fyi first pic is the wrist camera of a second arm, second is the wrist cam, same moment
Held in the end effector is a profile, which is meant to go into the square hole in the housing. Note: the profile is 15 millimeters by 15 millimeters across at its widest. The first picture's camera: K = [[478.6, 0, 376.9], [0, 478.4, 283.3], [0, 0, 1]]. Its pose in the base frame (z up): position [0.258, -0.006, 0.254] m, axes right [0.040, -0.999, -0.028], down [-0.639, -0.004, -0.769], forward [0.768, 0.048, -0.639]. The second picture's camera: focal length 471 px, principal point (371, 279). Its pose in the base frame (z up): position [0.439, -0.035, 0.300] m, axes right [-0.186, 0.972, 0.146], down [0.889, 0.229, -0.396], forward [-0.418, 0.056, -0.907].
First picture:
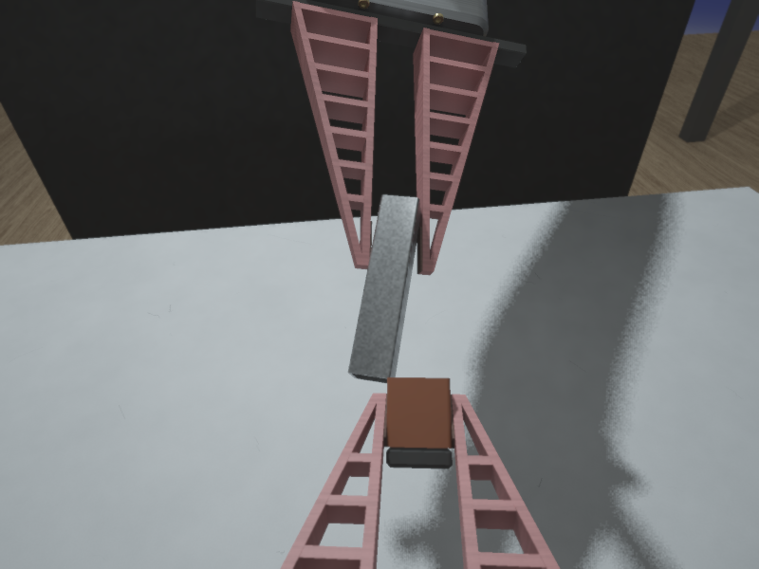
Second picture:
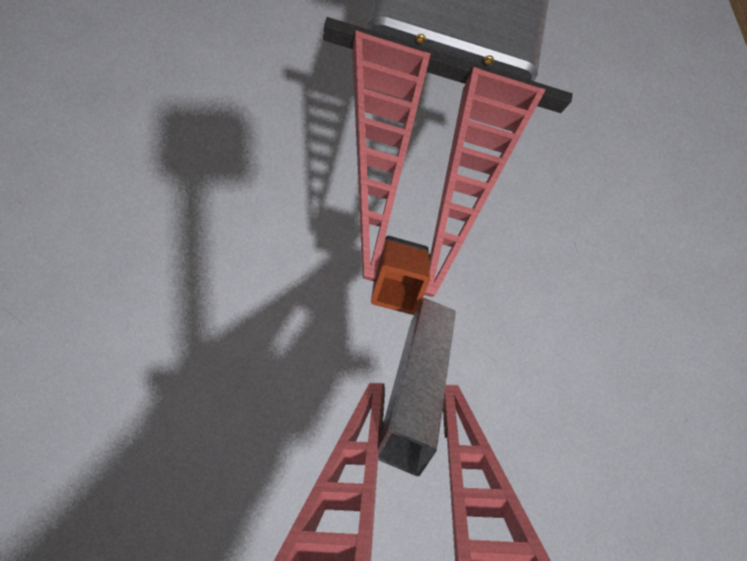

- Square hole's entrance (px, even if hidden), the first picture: (418, 381)
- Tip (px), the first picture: (371, 378)
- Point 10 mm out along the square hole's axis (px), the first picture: (418, 351)
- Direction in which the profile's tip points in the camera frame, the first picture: [-0.17, 0.94, -0.31]
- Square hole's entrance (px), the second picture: (399, 291)
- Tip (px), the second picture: (432, 317)
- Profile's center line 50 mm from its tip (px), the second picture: (414, 405)
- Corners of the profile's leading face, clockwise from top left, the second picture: (422, 296), (457, 310), (442, 336), (409, 323)
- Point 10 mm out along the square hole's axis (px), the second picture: (399, 305)
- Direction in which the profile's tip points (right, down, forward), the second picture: [0.23, -0.51, 0.83]
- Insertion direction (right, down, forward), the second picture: [0.08, -0.54, 0.84]
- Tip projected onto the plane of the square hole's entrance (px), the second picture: (432, 315)
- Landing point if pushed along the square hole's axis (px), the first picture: (371, 382)

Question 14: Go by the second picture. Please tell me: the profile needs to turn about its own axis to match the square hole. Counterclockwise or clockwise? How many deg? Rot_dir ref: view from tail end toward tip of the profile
Counterclockwise, 3°

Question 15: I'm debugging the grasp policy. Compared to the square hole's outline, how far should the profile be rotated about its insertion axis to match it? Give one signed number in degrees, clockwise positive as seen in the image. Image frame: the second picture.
-3°

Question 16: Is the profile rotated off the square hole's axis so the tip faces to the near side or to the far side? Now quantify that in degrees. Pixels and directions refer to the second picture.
Far side, 1°

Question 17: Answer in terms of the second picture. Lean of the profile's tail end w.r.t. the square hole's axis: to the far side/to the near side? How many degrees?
Near side, 1°

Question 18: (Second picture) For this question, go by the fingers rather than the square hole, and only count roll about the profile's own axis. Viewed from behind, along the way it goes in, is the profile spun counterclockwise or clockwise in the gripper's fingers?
clockwise

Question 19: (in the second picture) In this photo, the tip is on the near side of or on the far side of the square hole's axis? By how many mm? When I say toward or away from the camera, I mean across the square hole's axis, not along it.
Far side, 12.1 mm

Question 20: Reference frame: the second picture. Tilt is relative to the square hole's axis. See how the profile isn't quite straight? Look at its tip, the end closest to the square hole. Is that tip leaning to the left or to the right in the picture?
Right

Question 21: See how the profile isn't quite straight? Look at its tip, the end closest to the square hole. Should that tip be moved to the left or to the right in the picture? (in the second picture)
Left

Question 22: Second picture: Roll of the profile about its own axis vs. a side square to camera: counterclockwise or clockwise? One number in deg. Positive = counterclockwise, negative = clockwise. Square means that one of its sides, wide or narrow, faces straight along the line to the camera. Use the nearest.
-13
